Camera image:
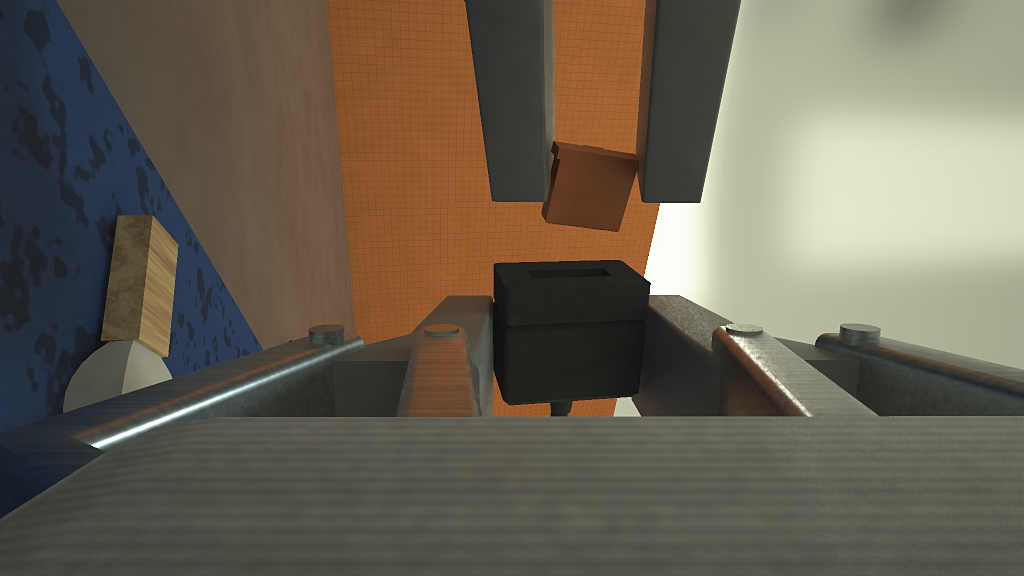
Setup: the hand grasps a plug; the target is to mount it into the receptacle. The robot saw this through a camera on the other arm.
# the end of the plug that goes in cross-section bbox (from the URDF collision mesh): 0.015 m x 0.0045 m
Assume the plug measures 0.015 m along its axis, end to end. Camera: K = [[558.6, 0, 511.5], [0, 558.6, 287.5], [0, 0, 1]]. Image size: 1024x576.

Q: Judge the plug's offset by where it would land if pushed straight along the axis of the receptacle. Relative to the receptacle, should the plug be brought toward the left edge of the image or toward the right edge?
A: It should be brought toward the left edge.
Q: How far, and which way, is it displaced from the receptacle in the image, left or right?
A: 1.4 mm right
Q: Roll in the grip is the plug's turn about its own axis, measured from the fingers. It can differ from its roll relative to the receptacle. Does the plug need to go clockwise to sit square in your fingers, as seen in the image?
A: Yes
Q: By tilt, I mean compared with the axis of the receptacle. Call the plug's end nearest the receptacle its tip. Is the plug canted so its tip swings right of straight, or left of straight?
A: Left
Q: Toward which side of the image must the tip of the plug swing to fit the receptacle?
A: Right
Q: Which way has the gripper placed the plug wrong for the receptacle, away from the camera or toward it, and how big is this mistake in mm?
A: Away from the camera, 5.6 mm.
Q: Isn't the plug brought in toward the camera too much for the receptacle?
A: No
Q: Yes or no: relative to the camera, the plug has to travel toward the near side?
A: Yes
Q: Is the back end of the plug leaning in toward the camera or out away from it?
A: toward
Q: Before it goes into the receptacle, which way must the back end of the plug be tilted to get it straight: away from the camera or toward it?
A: The back end must be tilted 7° away from the camera.
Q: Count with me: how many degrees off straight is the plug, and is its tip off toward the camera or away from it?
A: 7 degrees, away from the camera.
